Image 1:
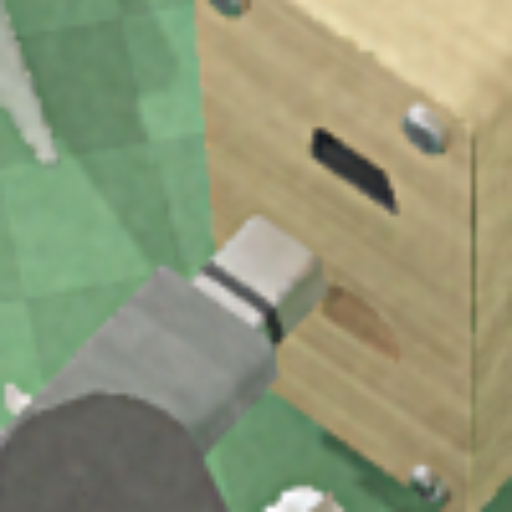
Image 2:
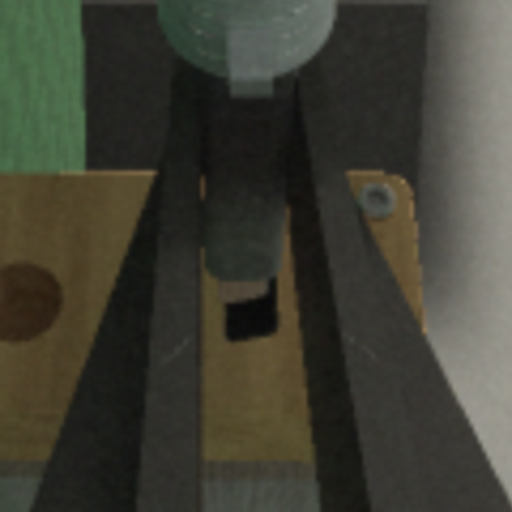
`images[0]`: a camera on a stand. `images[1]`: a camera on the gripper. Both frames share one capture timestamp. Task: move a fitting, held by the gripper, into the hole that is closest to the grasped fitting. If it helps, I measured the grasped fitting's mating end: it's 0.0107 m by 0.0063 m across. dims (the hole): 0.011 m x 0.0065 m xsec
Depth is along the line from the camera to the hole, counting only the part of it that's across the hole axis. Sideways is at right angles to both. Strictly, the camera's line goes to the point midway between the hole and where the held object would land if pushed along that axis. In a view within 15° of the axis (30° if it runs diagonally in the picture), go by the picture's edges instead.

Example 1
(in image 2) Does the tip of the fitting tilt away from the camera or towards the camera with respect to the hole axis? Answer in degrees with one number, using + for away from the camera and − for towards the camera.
0.0
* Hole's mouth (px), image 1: (352, 168)
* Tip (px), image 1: (289, 249)
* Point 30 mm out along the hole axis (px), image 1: (162, 366)
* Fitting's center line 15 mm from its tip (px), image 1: (194, 349)
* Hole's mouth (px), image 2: (250, 302)
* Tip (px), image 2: (241, 267)
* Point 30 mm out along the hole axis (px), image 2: (254, 185)
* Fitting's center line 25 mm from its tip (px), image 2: (243, 161)
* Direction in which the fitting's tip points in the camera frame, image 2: [0.00, 0.59, 0.80]
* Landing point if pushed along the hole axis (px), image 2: (240, 306)
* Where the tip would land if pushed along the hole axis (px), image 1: (357, 178)
